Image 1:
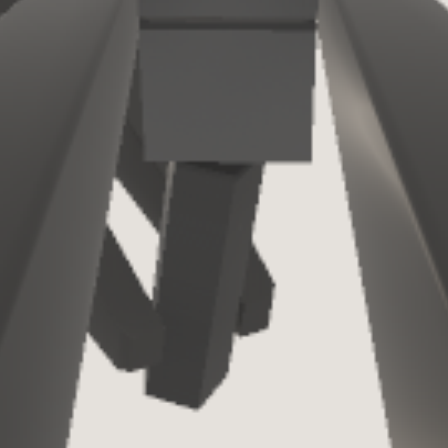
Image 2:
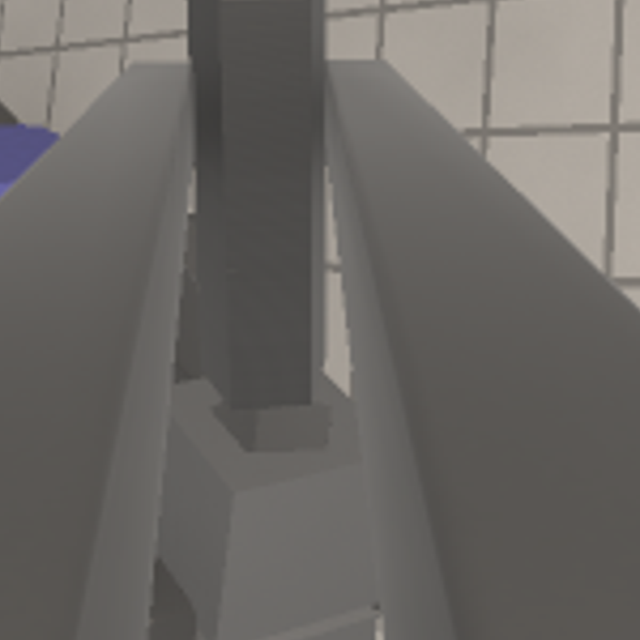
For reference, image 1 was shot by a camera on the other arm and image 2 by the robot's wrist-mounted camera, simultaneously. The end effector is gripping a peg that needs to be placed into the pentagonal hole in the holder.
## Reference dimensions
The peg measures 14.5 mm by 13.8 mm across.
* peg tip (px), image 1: [216, 146]
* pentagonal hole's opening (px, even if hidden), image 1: [229, 115]
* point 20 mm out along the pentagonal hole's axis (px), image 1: [229, 221]
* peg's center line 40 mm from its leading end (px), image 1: [186, 344]
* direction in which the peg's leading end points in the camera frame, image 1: [0.13, -0.89, -0.44]
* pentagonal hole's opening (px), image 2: [275, 419]
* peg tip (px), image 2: [265, 379]
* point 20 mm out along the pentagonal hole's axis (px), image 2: [295, 263]
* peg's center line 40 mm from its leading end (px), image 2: [259, 46]
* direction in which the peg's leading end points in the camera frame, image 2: [0.02, 0.94, 0.35]
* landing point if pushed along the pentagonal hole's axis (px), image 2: [260, 422]
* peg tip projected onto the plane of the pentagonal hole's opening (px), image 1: [215, 115]

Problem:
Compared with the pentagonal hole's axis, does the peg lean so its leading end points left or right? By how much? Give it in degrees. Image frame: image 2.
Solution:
right, 7.0 degrees

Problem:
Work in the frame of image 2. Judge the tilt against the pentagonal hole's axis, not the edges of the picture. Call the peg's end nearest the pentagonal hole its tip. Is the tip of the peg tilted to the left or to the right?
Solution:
The tip is tilted to the right.

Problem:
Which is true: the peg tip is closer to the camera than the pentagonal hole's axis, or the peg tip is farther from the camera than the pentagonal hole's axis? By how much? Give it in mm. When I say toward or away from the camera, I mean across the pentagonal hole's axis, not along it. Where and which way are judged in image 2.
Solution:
closer, 1.1 mm

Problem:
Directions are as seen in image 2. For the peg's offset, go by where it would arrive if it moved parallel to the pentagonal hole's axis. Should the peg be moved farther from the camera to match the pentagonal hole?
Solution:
Yes

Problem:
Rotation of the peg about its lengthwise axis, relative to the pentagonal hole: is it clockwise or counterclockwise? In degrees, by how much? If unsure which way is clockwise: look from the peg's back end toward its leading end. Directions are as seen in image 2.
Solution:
clockwise, 4.9 degrees

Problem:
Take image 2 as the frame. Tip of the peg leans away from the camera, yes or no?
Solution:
Yes

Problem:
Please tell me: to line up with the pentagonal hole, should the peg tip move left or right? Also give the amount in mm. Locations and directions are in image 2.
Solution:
right, 1.7 mm

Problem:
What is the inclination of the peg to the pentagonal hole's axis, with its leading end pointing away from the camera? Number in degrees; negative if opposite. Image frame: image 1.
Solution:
+1.3
